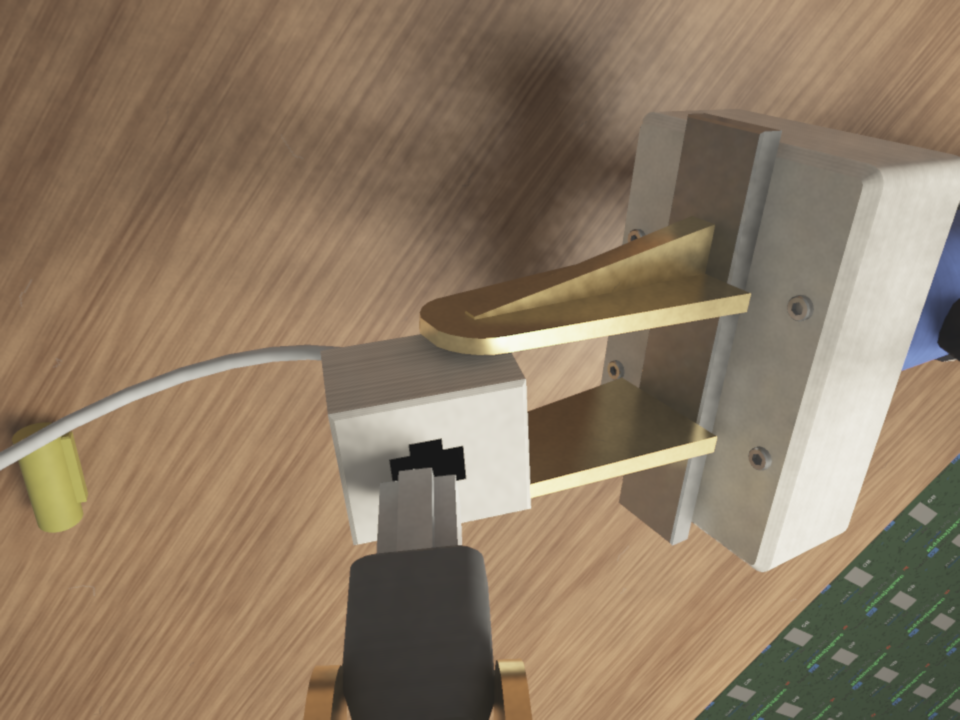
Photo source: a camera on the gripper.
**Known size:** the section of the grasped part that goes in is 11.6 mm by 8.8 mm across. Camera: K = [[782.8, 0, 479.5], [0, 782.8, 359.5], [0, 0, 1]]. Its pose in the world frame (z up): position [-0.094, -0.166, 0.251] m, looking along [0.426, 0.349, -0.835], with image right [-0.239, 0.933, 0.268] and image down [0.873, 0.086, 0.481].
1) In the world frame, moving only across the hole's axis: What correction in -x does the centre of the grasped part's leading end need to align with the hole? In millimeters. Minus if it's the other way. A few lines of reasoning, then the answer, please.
Move right ≈ 2.1 mm, along [-0.41, 0.91, 0.04]
Move away from the camera ≈ -0.5 mm, along [0.91, 0.41, 0.00]
x: 2.1 × -0.41 + -0.5 × 0.91 = -1.3 mm
Final answer: 1.3

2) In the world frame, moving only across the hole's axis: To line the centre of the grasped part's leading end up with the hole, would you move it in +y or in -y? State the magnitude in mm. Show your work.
Move right ≈ 2.1 mm, along [-0.41, 0.91, 0.04]
Move away from the camera ≈ -0.5 mm, along [0.91, 0.41, 0.00]
y: 2.1 × 0.91 + -0.5 × 0.41 = 1.7 mm
Final answer: 1.7 mm +y

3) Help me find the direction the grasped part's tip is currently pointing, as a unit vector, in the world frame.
[-0.24, 0.15, -0.96]

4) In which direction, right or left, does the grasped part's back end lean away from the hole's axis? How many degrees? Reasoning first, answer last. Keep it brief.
Tip at (420, 491)
30 mm back along its center line: (420, 676)
If it were straight, that would be at (460, 644)
The difference has a component of 48.5 px left
At about 8.06 px/mm, that's 48.5 / 8.06 = 6.0 mm
Its back end leans asin(6.0 / 30) = 12° that way, so its tip points right
Final answer: 12° left

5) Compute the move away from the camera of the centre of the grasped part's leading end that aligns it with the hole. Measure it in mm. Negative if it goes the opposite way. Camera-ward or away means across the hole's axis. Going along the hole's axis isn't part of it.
-0.5

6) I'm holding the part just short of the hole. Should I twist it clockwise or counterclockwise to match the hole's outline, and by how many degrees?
Clockwise, 4 degrees.

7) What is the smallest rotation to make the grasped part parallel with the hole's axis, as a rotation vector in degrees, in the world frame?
[-7, -13, 0]

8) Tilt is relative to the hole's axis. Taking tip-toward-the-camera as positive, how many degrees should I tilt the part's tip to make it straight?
-9 degrees

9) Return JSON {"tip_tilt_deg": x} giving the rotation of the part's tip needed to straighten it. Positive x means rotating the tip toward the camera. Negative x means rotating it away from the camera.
{"tip_tilt_deg": -9}

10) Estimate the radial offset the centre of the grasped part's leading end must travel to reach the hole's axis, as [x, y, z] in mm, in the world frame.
[-1.3, 1.7, 0.1]

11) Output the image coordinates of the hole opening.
(428, 469)

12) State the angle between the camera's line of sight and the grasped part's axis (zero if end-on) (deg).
51

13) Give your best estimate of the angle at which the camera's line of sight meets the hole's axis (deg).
39

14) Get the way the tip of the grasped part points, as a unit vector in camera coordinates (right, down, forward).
[-0.06, -0.66, 0.75]

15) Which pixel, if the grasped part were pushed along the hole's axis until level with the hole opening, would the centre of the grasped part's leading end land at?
(416, 475)
